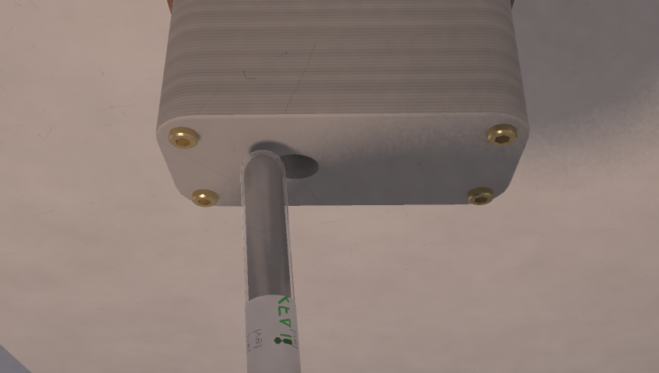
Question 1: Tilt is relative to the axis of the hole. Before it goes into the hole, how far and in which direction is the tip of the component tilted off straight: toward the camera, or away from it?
6° away from the camera
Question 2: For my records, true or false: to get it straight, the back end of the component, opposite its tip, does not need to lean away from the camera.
False
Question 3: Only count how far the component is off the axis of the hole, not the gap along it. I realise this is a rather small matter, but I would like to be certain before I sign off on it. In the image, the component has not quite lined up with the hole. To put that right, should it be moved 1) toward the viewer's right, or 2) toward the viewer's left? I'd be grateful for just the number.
1
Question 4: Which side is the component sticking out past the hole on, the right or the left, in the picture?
left
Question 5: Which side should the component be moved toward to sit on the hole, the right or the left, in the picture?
right
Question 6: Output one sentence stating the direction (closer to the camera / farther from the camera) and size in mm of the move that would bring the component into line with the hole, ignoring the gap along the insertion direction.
Move it 6.4 mm farther from the camera.
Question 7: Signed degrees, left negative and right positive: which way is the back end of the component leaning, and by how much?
+5°
